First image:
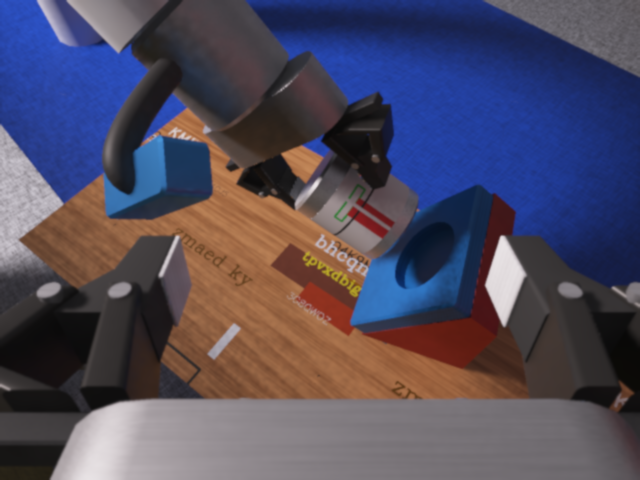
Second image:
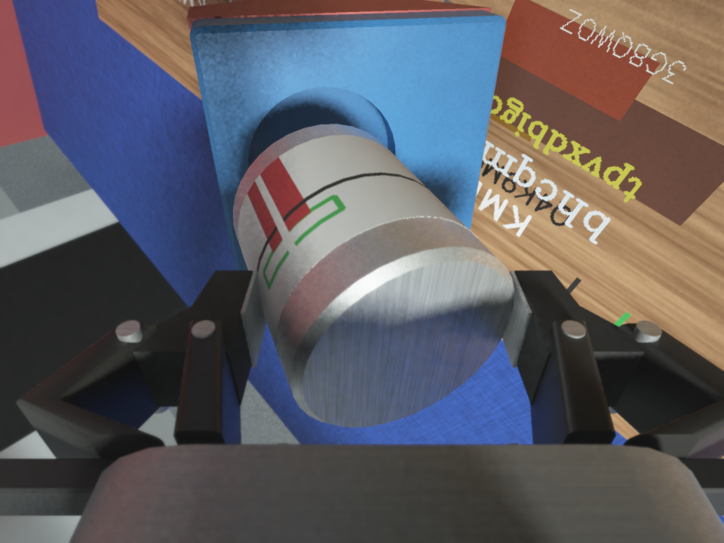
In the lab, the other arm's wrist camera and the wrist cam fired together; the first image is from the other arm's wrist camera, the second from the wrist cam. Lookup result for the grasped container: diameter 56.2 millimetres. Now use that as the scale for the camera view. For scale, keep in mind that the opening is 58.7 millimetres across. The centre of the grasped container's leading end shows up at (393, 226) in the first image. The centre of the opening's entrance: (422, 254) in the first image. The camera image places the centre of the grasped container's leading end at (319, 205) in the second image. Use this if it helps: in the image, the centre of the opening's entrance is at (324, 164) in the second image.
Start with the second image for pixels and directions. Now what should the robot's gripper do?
Swing the grasped container's back end 6.4° left and 6.2° toward the camera, pivoting on its leading end. Move the grasped container 7.4 mm right and 5.1 mm away from the camera. Then slide it straight in.
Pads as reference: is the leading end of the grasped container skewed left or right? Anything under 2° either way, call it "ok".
Left
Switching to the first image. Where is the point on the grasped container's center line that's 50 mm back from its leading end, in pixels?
(335, 186)
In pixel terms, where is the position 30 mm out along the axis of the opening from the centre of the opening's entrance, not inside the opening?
(393, 233)
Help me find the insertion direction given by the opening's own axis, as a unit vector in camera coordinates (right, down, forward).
[0.78, 0.54, 0.33]
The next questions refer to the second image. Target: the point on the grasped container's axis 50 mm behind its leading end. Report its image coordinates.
(384, 307)
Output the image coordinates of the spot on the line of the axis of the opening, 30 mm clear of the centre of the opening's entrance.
(341, 199)
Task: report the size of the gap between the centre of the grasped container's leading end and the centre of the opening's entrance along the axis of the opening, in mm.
37.2 mm
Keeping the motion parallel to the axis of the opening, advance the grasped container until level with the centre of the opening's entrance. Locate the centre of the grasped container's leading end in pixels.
(302, 160)
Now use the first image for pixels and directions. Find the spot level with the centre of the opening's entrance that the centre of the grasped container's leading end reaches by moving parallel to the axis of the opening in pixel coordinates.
(430, 254)
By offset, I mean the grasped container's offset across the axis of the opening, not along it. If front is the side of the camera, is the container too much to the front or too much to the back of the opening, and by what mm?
Too much to the front, 8.3 mm.
